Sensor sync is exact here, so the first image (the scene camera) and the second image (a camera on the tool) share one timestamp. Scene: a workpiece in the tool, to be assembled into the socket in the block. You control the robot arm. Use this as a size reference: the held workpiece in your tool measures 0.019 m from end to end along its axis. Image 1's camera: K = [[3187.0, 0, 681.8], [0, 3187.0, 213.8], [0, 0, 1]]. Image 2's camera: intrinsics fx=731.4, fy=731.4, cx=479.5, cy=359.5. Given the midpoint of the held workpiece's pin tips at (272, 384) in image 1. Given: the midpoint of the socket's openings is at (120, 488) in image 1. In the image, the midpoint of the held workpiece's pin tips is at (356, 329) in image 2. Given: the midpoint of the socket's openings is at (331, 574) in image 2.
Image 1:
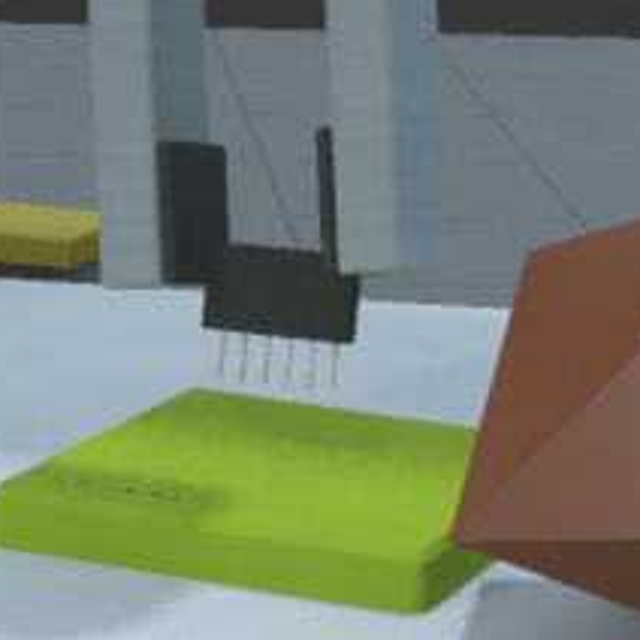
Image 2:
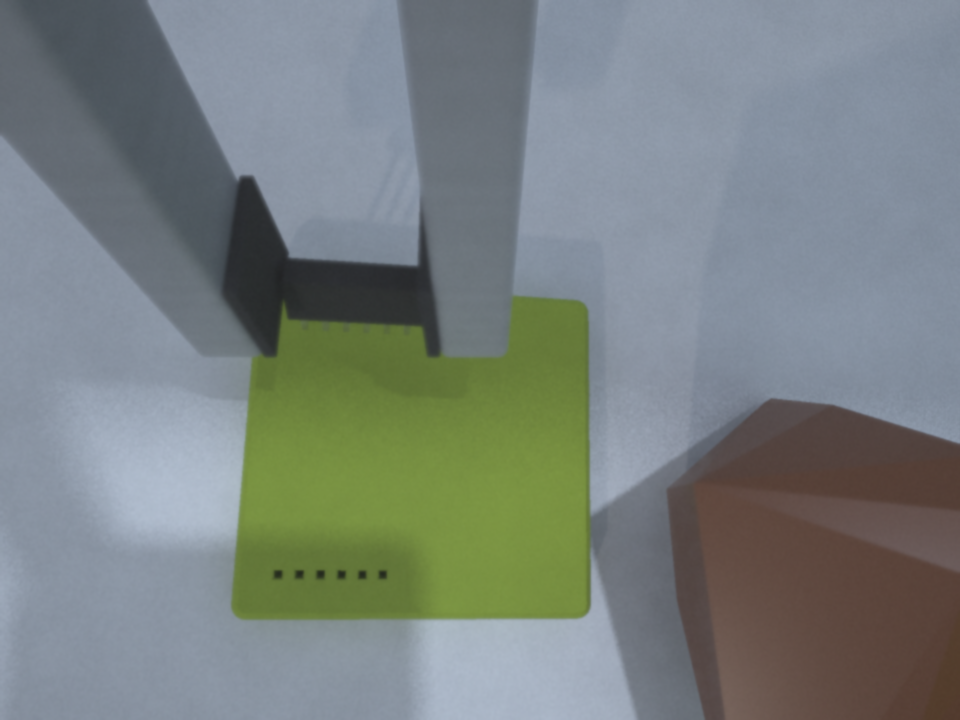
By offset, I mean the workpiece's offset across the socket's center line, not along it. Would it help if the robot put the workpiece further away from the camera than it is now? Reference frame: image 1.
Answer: No

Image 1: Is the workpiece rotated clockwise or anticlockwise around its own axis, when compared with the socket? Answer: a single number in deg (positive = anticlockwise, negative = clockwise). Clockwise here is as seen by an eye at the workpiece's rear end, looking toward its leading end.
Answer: 0

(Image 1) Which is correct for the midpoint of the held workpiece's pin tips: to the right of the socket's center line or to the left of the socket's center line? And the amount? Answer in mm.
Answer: 20.2 mm right

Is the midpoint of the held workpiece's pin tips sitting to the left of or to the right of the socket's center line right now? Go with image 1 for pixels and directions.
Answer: right

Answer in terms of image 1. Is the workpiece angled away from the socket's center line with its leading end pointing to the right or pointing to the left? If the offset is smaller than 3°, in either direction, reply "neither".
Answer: left

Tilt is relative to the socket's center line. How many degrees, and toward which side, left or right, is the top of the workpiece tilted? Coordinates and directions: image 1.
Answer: 4 degrees, right

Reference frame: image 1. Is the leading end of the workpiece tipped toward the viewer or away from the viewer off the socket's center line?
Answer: toward

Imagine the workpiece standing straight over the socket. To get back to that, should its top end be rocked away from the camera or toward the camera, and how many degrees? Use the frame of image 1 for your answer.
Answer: Toward the camera, 12 degrees.

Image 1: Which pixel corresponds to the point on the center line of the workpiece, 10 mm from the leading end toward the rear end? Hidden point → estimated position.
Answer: (279, 314)

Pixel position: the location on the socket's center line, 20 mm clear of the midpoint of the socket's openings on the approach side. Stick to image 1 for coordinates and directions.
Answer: (123, 340)

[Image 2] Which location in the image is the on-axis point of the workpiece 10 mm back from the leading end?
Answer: (356, 303)

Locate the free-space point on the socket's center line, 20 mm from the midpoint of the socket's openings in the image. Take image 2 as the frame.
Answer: (328, 587)

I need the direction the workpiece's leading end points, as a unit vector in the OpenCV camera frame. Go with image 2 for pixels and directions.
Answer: [-0.15, 0.40, 0.91]

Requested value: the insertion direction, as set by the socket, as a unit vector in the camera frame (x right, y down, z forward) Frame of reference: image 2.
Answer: [-0.17, 0.19, 0.97]

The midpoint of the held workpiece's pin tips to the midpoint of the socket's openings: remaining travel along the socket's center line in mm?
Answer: 4.7 mm

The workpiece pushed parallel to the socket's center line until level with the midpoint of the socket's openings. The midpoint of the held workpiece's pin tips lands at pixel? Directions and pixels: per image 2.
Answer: (356, 335)

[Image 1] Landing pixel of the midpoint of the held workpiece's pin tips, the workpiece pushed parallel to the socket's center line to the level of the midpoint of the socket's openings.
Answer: (271, 416)

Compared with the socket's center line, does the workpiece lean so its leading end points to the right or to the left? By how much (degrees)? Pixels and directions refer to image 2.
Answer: 1° right
